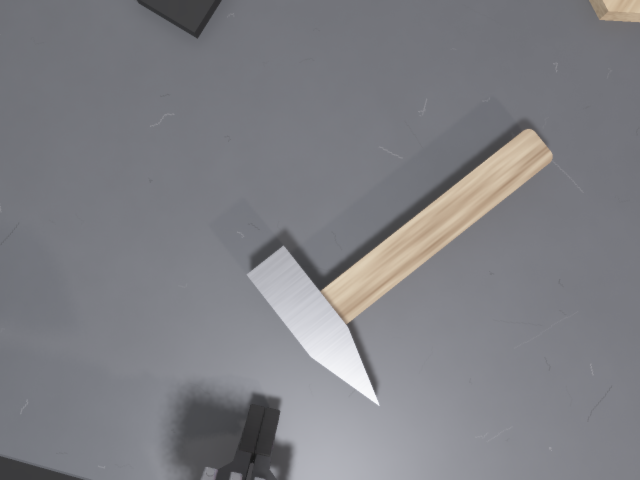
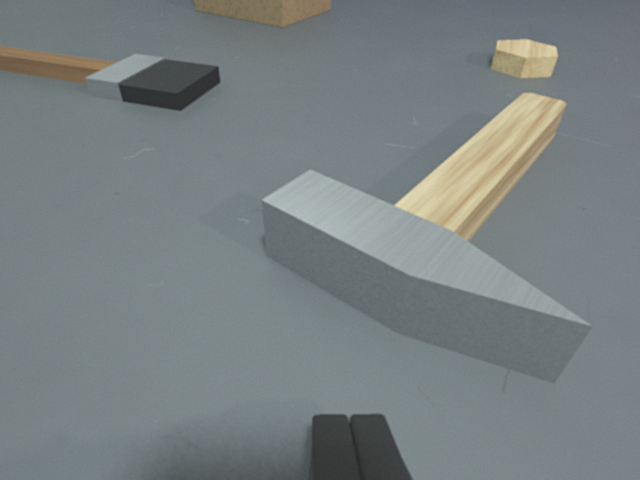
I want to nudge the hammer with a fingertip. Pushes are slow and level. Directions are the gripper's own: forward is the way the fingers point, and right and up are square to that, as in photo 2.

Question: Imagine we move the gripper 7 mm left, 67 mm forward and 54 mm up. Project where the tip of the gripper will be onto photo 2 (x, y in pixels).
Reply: (316, 230)

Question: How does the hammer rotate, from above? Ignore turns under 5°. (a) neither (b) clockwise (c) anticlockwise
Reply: b
